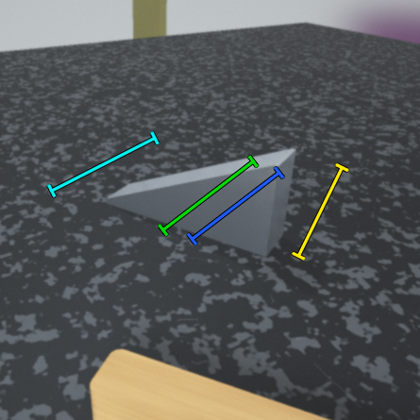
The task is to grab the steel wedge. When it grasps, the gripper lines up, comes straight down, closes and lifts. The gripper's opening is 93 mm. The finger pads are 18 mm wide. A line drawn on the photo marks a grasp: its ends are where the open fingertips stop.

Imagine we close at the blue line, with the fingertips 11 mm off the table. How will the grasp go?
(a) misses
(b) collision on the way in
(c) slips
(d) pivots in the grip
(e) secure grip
e
